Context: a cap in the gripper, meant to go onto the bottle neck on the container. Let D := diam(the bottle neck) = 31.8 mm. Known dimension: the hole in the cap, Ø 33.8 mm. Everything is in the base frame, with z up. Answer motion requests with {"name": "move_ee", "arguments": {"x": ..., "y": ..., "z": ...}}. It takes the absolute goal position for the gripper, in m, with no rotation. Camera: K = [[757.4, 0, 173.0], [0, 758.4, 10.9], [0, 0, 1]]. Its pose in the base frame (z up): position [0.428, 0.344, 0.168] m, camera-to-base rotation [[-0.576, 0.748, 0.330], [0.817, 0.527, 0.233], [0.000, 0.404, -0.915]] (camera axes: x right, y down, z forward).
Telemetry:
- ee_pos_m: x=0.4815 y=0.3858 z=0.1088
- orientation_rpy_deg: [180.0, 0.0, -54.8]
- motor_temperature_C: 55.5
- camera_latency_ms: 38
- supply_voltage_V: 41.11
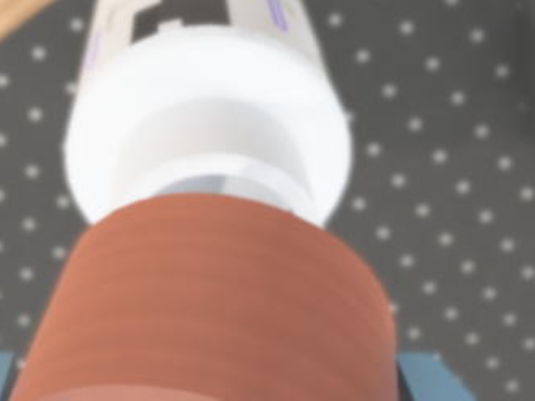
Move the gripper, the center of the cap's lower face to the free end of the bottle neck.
{"name": "move_ee", "arguments": {"x": 0.4888, "y": 0.3911, "z": 0.0871}}
